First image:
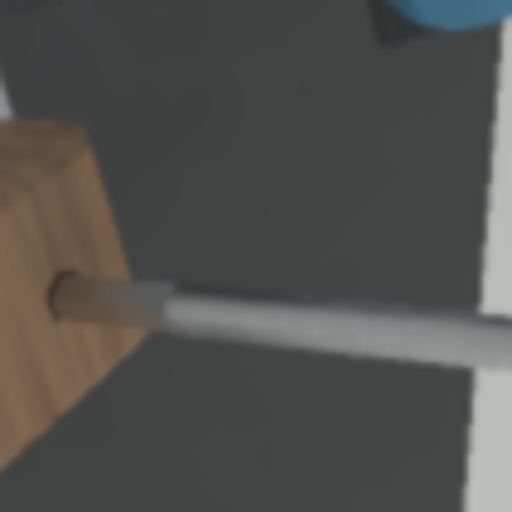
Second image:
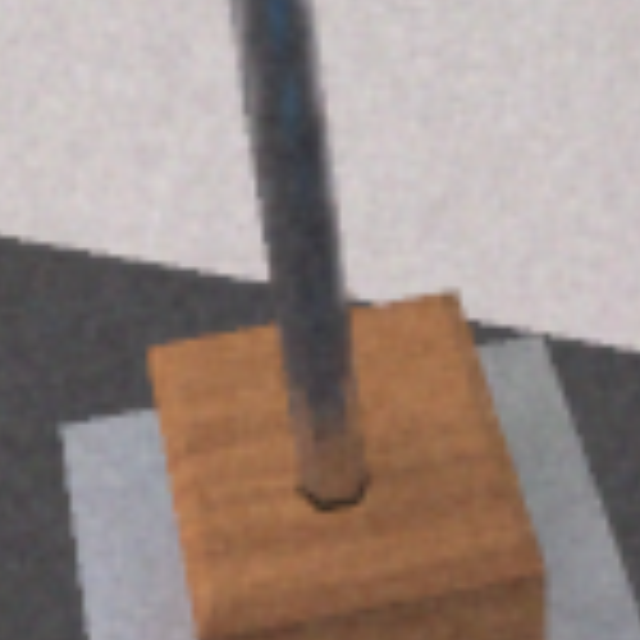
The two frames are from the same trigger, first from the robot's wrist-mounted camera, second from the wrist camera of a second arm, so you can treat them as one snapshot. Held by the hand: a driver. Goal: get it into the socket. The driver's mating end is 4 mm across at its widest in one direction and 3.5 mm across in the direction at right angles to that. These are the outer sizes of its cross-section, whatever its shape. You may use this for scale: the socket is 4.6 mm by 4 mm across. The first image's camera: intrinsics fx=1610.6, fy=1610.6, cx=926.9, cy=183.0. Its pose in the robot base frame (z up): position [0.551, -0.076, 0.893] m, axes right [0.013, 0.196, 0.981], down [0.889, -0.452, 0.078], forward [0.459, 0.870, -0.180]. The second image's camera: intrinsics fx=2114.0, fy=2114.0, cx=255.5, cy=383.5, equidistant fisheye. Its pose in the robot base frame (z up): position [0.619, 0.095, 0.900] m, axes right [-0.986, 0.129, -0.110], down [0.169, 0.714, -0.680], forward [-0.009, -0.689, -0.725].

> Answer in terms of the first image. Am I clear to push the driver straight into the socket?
Yes. It's lined up and straight, so guide it straight in.
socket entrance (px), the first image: (66, 295)
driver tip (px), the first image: (66, 297)
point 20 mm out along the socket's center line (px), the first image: (302, 319)
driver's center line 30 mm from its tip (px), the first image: (425, 334)
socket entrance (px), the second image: (334, 483)
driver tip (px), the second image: (334, 479)
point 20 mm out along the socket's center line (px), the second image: (301, 231)
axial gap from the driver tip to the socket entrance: 0.2 mm
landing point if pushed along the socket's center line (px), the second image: (334, 481)
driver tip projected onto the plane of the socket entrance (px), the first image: (64, 296)
